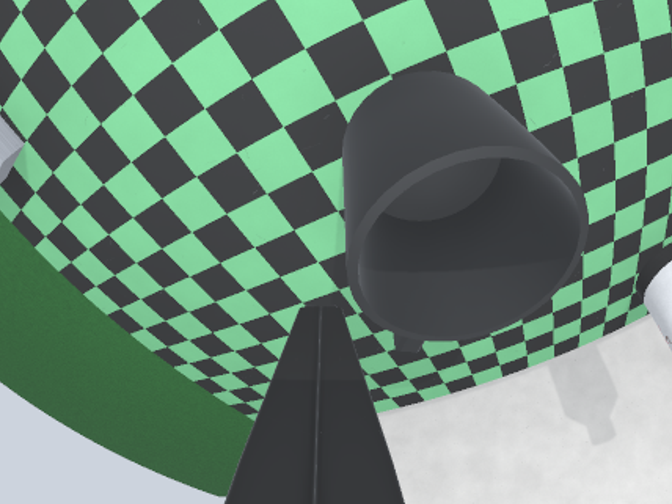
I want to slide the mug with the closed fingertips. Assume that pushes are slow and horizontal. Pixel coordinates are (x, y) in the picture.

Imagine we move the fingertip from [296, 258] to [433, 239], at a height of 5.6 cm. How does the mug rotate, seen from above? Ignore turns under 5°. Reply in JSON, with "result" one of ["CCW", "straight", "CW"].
{"result": "straight"}
